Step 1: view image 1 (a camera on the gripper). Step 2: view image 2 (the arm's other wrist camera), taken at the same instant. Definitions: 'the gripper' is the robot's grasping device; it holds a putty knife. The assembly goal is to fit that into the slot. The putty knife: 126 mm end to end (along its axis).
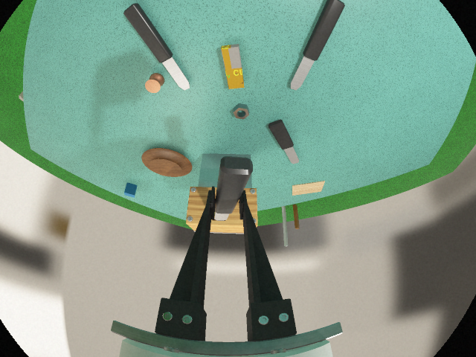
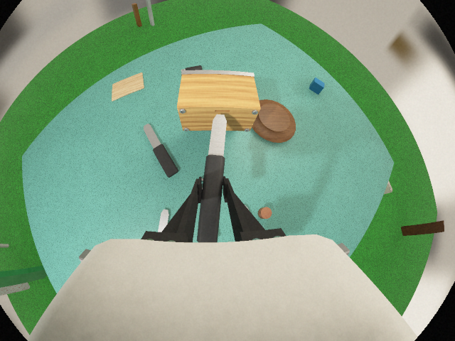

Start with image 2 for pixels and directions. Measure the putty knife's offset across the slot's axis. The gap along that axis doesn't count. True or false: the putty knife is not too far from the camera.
True
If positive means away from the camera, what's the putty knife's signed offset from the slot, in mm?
-3 mm
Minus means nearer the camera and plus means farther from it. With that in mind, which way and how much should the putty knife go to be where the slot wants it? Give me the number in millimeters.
+3 mm
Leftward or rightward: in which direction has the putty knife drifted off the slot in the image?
Leftward
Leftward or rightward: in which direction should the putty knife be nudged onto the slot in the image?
Rightward
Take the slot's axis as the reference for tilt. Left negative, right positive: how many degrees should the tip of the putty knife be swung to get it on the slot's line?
-7°
